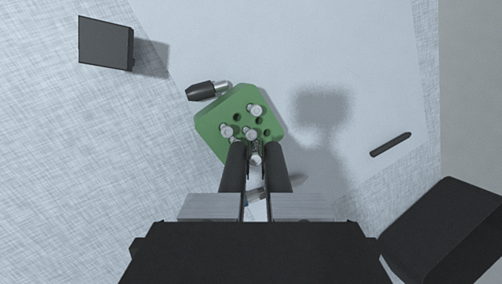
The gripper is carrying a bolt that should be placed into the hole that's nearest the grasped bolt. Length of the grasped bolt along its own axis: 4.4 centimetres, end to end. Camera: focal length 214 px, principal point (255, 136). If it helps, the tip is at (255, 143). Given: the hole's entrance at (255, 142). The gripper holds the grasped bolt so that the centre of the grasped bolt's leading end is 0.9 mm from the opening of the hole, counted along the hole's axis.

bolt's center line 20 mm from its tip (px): (255, 150)
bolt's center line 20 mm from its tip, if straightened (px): (262, 150)
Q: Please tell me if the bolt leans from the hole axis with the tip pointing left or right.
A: right
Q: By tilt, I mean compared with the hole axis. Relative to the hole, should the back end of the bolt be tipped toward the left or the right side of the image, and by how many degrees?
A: Toward the right side, 17 degrees
